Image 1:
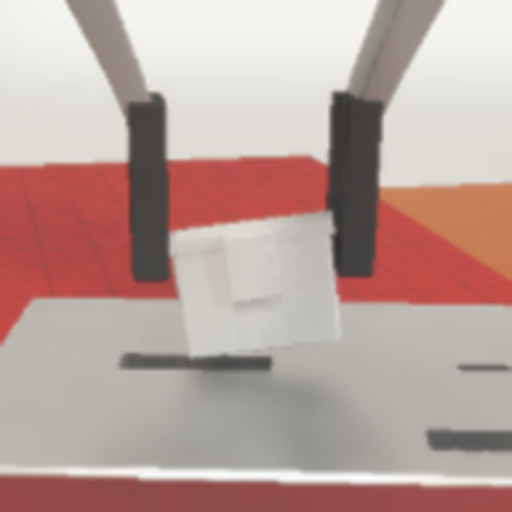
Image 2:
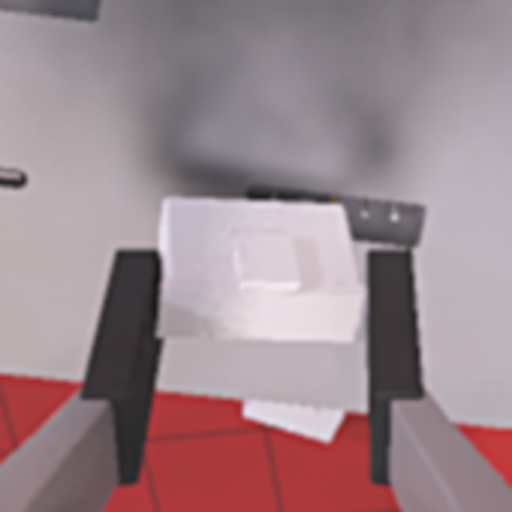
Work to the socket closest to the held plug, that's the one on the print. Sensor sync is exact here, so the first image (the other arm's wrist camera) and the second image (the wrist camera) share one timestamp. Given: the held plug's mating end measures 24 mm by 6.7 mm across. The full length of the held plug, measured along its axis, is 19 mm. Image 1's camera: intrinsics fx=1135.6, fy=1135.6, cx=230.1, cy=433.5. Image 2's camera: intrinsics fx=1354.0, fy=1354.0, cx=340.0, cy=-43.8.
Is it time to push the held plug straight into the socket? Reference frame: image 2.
No. Tilt the held plug's back end 9° left, pivoting on its leading end. Shift the held plug 11.1 mm right and 1.2 mm away from the camera. Then guide it straight in.

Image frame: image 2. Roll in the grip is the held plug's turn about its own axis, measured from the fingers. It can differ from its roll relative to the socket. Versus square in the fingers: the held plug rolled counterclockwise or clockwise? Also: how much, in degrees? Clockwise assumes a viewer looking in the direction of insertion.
clockwise, 9°
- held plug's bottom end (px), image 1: (265, 343)
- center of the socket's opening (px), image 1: (195, 362)
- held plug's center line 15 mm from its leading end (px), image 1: (252, 251)
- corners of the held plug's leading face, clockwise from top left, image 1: (192, 345), (340, 328), (341, 341), (188, 359)
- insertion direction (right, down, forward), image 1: [0.00, 0.92, 0.40]
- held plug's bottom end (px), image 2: (251, 220)
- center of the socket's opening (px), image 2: (334, 216)
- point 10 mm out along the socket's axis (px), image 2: (334, 262)
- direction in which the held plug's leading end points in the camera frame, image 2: [-0.15, -0.44, 0.89]
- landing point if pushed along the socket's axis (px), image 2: (253, 205)
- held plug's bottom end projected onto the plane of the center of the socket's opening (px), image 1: (264, 364)
